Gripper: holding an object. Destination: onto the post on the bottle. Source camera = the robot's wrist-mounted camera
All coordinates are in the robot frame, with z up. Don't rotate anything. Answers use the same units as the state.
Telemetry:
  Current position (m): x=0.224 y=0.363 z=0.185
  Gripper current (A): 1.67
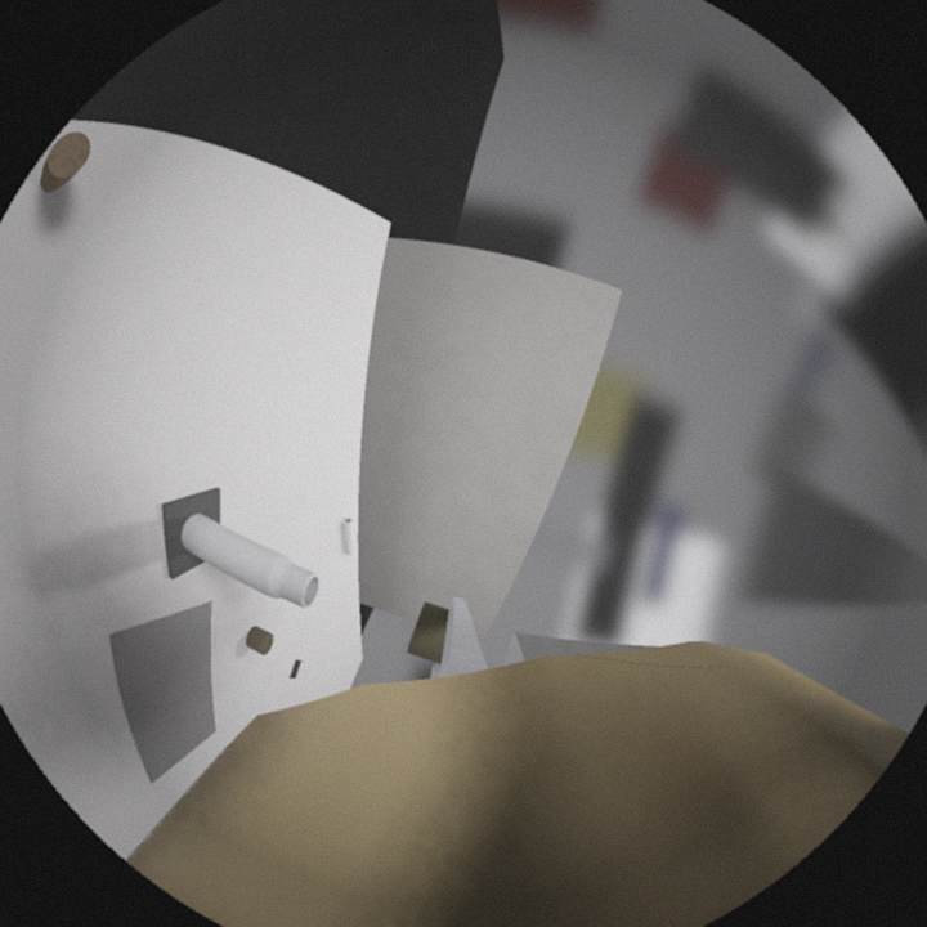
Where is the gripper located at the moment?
x=0.224 y=0.363 z=0.185
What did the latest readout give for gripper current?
1.67 A
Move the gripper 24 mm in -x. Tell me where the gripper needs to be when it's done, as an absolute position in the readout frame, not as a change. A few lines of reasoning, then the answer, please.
Now at x=0.224 y=0.363 z=0.185
Move by x=-0.024 y=0.000 z=0.000
x: 0.224 - 0.024 = 0.200
y: 0.363 + 0.000 = 0.363
z: 0.185 + 0.000 = 0.185
Final answer: x=0.200 y=0.363 z=0.185
